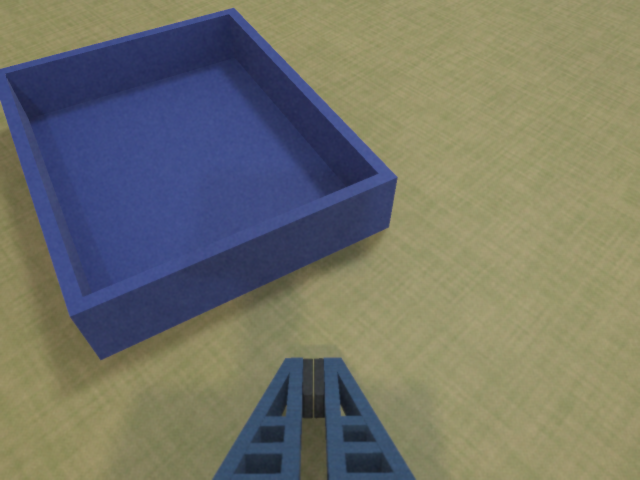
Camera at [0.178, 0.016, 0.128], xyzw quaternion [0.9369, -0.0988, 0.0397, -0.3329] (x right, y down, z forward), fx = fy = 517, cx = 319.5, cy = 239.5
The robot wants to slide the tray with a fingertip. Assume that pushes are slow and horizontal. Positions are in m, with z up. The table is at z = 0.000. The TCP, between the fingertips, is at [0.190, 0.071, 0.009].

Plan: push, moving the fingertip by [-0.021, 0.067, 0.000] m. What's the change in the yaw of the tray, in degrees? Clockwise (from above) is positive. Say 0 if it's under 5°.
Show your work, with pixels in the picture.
The push goes from [313, 369] to [207, 191].
In the picture, it goes mostly up.
The center of mass is at [184, 155]. Projected to the push's height, it's at [182, 150].
The push's line passes through the center of mass.
Pushing up, through the center of mass, slides it with almost no turn.
Answer: 0

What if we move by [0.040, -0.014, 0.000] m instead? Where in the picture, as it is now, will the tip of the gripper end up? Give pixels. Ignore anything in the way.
[486, 391]

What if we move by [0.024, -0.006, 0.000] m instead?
[412, 372]
